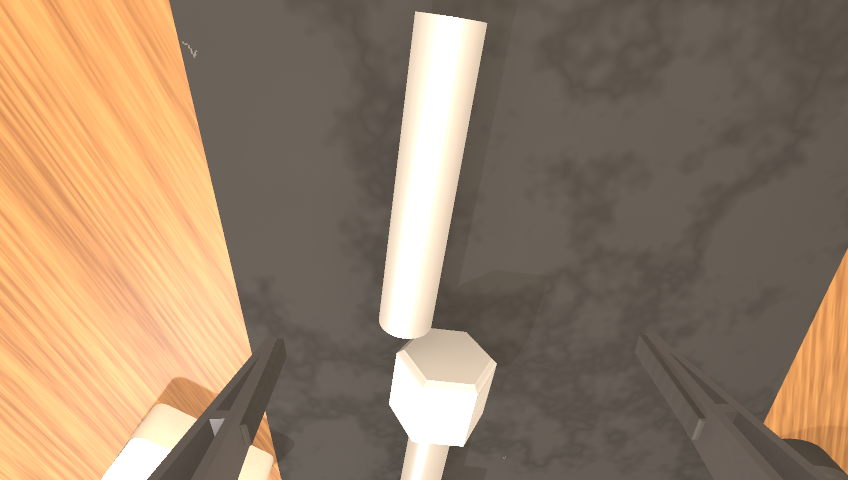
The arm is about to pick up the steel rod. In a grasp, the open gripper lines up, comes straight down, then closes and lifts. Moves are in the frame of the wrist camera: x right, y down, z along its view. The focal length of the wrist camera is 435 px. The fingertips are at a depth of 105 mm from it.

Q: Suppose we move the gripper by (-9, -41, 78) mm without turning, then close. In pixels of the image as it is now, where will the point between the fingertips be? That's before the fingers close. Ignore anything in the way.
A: (424, 203)

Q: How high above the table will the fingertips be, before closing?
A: 25 mm

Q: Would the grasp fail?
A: Yes.
